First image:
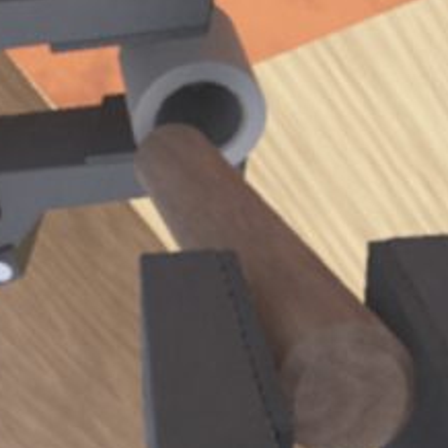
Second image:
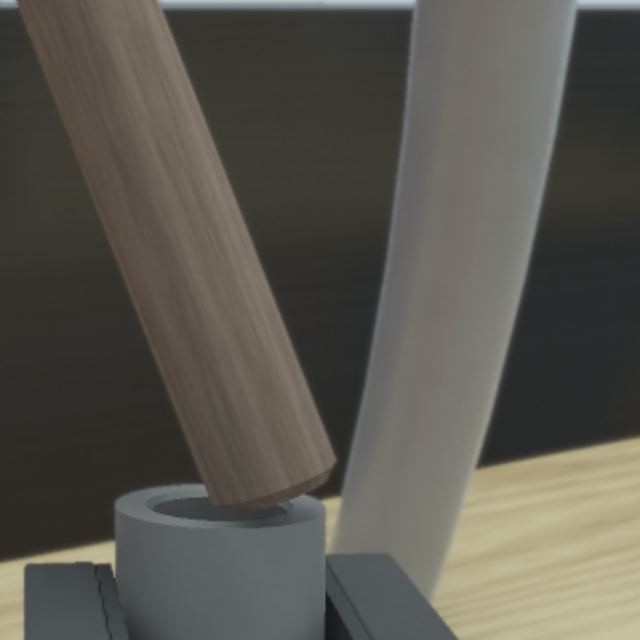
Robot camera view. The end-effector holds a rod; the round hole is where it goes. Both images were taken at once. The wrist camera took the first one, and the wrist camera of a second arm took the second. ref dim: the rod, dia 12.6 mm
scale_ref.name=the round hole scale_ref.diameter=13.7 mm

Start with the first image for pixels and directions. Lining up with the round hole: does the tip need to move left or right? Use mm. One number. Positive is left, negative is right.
-5.9
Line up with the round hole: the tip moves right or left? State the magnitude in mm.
right, 5.9 mm
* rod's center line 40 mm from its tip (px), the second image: (129, 111)
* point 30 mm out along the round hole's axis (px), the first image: (237, 237)
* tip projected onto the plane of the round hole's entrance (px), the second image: (277, 515)
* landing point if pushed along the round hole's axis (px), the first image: (171, 152)
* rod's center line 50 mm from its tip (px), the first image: (245, 256)
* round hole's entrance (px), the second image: (218, 504)
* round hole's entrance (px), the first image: (200, 120)
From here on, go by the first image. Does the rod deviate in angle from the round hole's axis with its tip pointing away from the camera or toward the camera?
away
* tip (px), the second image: (277, 494)
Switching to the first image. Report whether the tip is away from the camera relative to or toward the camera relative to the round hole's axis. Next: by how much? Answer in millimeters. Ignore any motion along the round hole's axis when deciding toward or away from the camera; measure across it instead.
away, 4.4 mm
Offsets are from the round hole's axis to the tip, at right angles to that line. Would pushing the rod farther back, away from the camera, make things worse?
Yes
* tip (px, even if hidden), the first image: (172, 160)
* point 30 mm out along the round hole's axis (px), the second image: (218, 209)
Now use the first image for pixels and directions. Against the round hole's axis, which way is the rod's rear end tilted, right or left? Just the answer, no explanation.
right
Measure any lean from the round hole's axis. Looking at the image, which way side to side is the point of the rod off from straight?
Left
